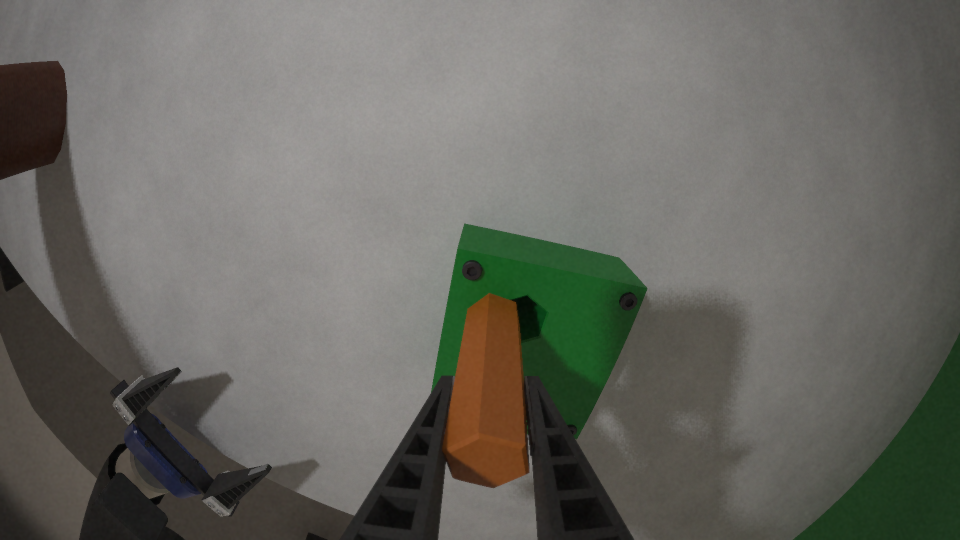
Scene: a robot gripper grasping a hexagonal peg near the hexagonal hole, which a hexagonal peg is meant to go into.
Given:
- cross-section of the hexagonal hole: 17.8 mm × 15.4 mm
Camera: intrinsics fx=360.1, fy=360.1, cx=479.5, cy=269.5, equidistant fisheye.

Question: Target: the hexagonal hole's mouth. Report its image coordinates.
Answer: x=520, y=321
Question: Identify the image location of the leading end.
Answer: x=494, y=316
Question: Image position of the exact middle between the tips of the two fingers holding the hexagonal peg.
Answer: x=489, y=383
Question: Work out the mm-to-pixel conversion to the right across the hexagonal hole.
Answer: 3.2
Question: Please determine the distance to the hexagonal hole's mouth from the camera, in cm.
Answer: 11.4 cm
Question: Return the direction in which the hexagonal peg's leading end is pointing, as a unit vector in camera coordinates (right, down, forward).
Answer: [0.06, -0.37, 0.93]
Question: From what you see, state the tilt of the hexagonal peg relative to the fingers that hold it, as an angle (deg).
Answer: 2°
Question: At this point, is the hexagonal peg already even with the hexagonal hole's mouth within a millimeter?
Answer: Yes
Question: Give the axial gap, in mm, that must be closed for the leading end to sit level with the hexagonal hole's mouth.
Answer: 0.4 mm
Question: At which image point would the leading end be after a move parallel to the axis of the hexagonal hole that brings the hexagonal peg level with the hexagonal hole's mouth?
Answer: x=494, y=316
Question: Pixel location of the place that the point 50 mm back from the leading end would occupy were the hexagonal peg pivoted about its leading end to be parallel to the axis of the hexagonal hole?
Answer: x=495, y=439
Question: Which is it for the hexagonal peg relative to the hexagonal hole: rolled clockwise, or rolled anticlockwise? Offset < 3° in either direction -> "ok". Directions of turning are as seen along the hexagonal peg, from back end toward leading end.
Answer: Anticlockwise
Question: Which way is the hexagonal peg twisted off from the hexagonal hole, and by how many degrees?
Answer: Counterclockwise, 22°
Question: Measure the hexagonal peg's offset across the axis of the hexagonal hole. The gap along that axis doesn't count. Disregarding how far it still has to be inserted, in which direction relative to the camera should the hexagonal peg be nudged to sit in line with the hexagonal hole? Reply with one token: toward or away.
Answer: away
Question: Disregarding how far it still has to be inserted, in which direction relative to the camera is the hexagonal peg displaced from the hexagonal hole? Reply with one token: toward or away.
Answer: toward
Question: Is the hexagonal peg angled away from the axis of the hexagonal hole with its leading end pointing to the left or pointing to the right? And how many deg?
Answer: Right, 2°
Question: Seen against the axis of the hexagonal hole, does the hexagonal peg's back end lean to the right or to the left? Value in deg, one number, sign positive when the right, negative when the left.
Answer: -2
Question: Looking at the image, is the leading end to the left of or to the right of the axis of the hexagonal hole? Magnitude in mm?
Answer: Left, 8.0 mm
